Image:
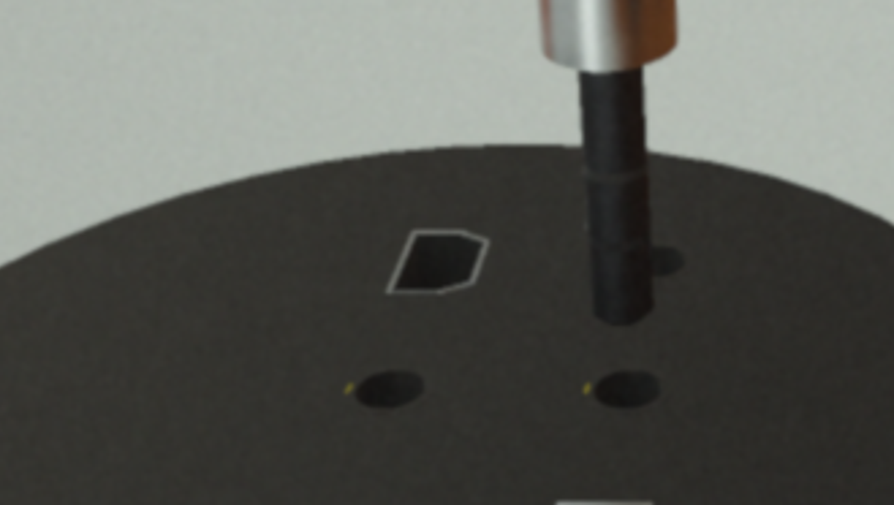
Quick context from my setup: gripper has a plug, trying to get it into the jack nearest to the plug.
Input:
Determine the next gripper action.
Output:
It's lined up and straight, so guide it straight in.
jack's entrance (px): [628, 389]
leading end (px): [623, 314]
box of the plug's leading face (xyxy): [600, 302, 645, 326]
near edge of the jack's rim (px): [629, 409]
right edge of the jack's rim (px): [663, 386]
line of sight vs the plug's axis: 59 degrees
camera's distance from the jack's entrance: 22.3 cm
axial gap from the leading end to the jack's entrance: 8.9 mm
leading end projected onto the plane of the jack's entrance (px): [626, 390]
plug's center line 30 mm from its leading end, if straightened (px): [609, 42]
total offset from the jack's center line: 0.2 mm
